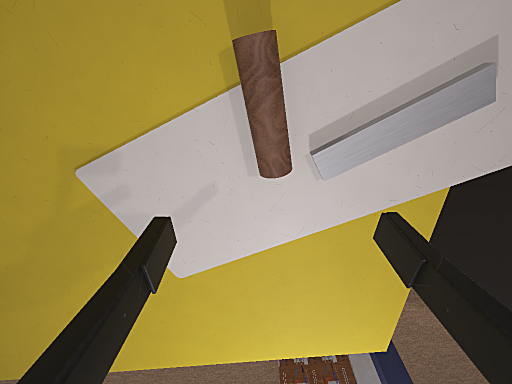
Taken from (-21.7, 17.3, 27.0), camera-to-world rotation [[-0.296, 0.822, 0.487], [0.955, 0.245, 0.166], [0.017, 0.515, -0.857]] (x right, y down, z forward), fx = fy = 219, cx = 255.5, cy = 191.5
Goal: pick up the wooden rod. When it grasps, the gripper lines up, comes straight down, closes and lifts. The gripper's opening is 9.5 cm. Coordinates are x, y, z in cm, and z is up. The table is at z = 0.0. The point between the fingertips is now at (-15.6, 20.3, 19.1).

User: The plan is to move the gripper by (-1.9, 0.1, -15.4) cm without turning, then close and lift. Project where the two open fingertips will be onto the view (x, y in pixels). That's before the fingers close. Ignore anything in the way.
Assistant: (222, 116) and (314, 115)

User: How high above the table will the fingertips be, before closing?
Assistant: 3.6 cm

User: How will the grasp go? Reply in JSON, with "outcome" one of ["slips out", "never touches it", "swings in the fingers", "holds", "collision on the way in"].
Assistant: {"outcome": "slips out"}
